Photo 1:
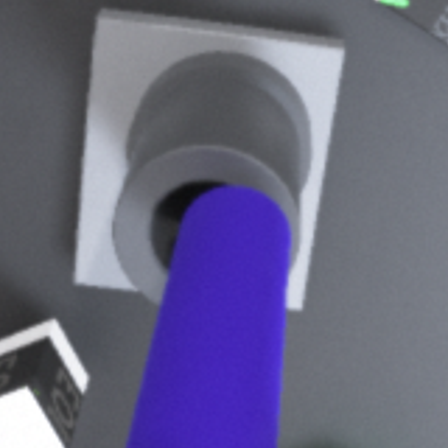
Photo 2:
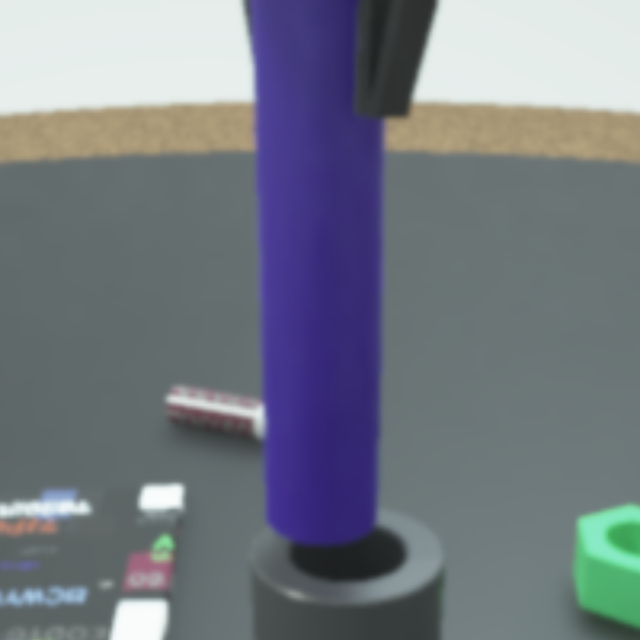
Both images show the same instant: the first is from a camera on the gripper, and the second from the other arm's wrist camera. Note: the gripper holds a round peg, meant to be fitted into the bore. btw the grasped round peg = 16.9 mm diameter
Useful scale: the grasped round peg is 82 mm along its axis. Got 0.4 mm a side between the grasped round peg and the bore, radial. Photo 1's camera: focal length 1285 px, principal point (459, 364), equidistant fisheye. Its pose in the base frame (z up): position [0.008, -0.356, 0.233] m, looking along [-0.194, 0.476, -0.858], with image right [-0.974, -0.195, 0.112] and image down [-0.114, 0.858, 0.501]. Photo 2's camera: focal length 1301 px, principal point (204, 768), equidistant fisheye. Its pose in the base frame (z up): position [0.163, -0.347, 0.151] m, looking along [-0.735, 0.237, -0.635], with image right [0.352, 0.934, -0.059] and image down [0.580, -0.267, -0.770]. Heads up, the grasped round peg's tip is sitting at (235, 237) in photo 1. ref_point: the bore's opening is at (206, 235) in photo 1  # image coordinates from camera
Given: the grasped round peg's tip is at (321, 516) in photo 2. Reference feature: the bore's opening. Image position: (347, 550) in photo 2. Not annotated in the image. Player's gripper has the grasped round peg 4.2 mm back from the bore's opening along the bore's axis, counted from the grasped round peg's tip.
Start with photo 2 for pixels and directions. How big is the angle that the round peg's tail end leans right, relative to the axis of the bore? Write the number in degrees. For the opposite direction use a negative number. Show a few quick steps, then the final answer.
Leading end at (321, 516)
50 mm back along its center line: (320, 195)
If it were straight, that would be at (314, 193)
The difference has a component of 5.7 px right
At about 7.52 px/mm, that's 5.7 / 7.52 = 0.8 mm
Its tail end leans asin(0.8 / 50) = 1° that way, so its leading end points left
Answer: 1
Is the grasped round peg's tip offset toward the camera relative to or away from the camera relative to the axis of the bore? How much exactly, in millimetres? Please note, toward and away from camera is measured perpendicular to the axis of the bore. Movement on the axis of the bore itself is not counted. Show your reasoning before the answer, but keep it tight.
Photo 2: leading end at (321, 516), bore at (347, 550)
Photo 1: leading end at (235, 237), bore at (206, 235)
Let g be the gap along the axis, d the offset away from photo 2's camera, and s the offset to the right in photo 2
s ≈ -3.9 mm
In photo 2 it looks 5.2 mm out along the axis: 0.87 g + 0.5 d + 0.01 s = 5.2
In photo 1 it looks 4.5 mm across the axis (right is positive): 0.92 d - 0.4 s = 4.5
Solving: g = 4.2 mm, d = 3.2 mm
Answer: 3.2 mm away
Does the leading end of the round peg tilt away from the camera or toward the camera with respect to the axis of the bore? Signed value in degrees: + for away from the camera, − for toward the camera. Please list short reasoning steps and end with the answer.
If it were straight, the round peg would be seen about 61° from end-on
It's seen about 60° from end-on
Its tail end leans 61 - 60 = 1° toward the camera, so its leading end points away from the camera
Answer: 1
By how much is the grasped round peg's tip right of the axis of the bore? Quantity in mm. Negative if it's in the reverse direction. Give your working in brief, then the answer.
Leading end at (321, 516), bore at (347, 550)
Gap along the axis ≈ 4.2 mm
Pushed straight in, it lands at (321, 540)
Its miss has a component of 25.7 px left
Scale that way ≈ 6.6 px/mm
Offset = 25.7 / 6.6 = 3.9 mm
Answer: -3.9
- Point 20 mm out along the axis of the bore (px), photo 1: (197, 294)
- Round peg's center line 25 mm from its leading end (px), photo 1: (222, 315)
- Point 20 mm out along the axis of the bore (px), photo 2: (347, 430)
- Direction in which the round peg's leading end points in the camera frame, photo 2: [0.05, 0.76, 0.65]
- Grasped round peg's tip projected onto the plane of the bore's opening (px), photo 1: (236, 226)
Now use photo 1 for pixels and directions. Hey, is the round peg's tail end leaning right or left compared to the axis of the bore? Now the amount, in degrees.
1° left
